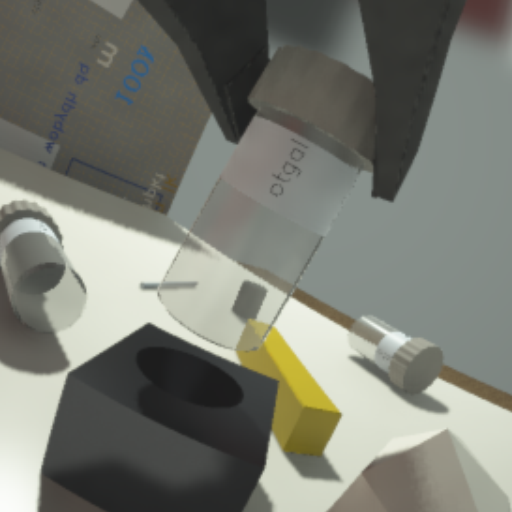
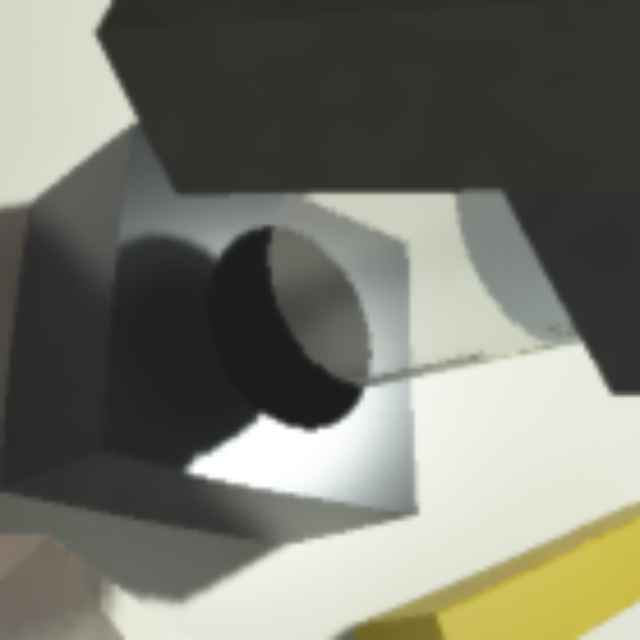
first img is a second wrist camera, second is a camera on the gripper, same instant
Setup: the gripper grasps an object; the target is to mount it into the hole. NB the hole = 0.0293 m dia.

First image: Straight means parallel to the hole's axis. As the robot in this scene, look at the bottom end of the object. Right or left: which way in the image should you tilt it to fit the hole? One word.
right
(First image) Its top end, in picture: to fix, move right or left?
left
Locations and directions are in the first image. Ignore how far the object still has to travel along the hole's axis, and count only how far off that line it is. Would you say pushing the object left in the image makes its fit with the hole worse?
Yes
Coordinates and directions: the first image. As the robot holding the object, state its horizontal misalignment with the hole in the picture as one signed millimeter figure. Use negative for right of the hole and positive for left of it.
+1.2 mm
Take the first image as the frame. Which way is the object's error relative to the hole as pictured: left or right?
Left
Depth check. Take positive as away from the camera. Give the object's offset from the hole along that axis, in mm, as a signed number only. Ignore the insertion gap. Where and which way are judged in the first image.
-4.1
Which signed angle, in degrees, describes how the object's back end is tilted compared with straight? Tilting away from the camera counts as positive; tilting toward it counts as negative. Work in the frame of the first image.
-2°
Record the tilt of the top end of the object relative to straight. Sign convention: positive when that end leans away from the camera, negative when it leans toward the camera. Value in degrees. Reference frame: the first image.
-2°
